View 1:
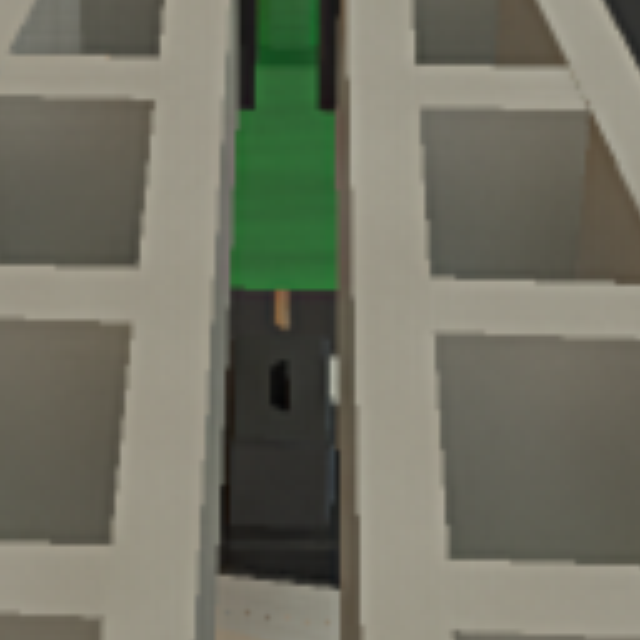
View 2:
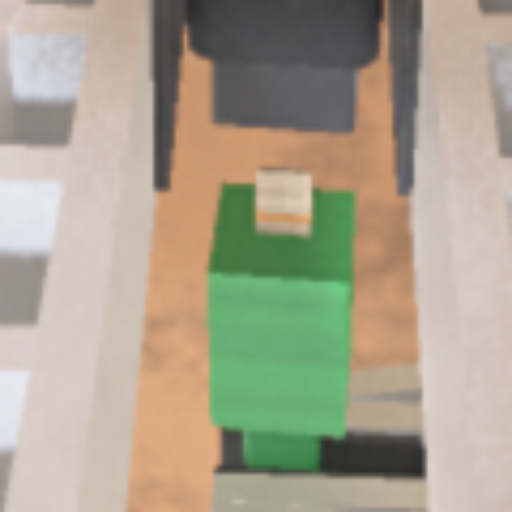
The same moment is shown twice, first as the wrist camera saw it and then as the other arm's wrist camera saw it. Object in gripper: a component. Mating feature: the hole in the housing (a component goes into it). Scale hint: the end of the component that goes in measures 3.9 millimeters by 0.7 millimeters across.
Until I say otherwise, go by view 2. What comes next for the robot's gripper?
It's lined up and straight, so push it straight in.
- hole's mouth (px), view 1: (279, 385)
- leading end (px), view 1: (280, 306)
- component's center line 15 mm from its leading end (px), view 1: (284, 111)
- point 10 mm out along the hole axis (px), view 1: (281, 262)
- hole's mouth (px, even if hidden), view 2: (286, 102)
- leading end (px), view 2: (283, 170)
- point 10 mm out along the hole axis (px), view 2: (285, 208)
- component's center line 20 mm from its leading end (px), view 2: (282, 365)
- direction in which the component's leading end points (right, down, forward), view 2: [-0.01, -0.83, -0.56]
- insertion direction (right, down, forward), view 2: [-0.01, -0.83, -0.56]
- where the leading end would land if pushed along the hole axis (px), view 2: (284, 102)
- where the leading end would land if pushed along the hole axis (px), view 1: (279, 383)
